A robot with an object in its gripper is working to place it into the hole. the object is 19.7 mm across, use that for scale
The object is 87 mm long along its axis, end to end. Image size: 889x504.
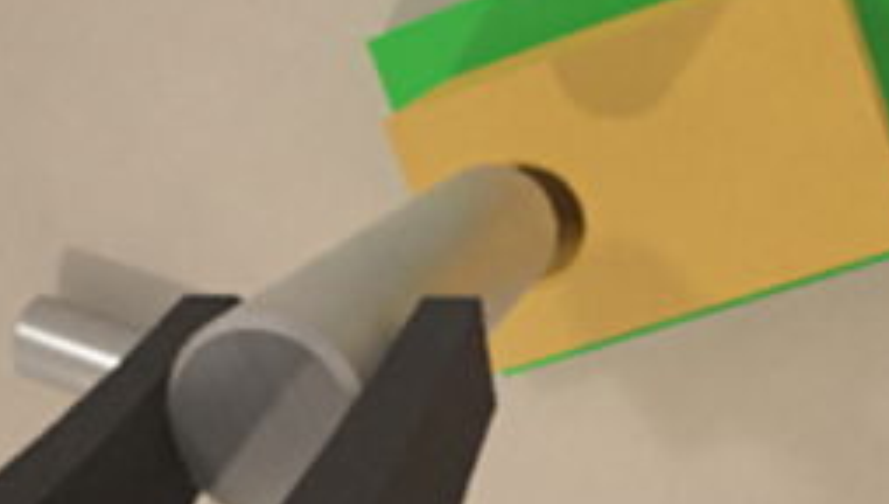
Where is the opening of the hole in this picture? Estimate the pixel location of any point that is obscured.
(525, 225)
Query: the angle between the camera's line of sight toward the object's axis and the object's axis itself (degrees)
18 degrees
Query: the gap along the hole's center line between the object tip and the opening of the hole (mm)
23.6 mm
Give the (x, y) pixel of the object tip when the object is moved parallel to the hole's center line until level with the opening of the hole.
(530, 187)
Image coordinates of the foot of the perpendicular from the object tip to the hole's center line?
(488, 271)
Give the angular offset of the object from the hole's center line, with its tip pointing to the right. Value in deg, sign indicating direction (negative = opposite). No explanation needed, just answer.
-2
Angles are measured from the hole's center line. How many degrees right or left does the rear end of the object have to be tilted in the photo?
2° left.
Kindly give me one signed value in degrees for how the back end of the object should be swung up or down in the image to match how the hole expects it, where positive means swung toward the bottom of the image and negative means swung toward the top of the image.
+6°
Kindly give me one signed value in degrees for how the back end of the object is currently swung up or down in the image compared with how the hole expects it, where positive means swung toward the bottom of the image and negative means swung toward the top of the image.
-6°
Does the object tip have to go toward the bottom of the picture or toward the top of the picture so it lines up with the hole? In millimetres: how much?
Down, 6.5 mm
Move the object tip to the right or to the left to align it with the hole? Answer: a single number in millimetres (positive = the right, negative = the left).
-1.3
